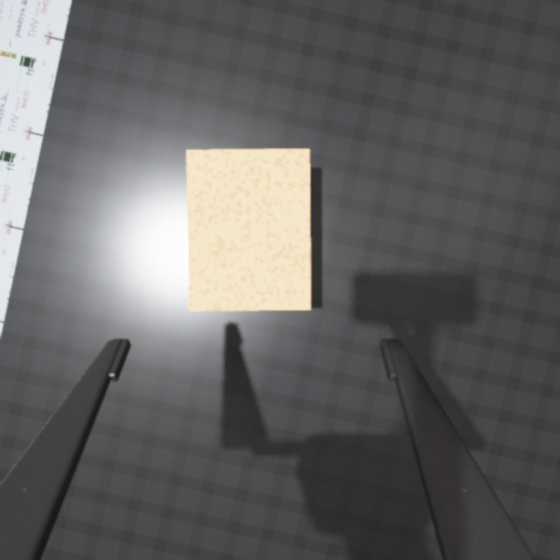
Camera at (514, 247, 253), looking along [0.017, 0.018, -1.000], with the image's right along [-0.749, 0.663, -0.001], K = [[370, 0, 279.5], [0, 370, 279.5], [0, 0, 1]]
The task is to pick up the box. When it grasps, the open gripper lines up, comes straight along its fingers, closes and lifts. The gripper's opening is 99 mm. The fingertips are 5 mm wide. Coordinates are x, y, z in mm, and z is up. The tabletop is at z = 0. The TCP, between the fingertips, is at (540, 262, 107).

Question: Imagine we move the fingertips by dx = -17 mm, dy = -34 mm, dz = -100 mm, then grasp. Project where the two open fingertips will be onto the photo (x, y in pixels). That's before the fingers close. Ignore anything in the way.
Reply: (176, 257) and (325, 257)

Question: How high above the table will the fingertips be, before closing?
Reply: 7 mm

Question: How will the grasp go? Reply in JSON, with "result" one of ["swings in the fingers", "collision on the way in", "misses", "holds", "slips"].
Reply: {"result": "holds"}
